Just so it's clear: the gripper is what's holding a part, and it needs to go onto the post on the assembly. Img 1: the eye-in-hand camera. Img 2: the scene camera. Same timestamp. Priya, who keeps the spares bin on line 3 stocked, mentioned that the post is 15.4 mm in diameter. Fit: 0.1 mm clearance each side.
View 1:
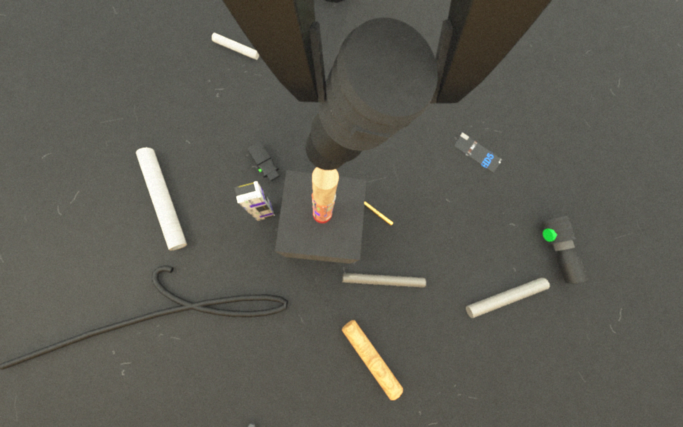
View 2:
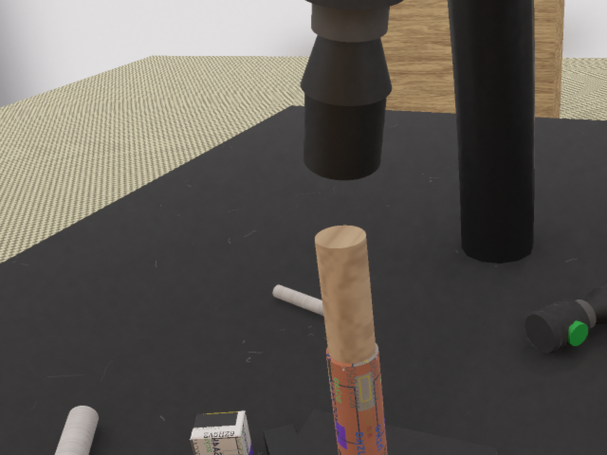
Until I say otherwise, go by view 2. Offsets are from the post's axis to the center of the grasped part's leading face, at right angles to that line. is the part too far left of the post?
no
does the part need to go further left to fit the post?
yes
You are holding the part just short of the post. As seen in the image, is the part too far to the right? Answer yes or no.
Yes
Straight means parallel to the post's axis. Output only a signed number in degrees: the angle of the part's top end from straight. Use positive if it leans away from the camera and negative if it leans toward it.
-11
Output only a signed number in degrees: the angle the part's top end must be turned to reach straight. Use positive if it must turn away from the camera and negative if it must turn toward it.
11
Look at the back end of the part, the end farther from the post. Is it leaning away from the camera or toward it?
Toward it
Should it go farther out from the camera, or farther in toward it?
Farther in toward the camera, 7.4 mm.
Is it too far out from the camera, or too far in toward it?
Too far out from the camera, 7.4 mm.
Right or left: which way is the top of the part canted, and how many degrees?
Right, 8 degrees
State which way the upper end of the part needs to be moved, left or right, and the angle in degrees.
Left, 8 degrees
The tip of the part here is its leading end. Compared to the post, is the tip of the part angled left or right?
Left.
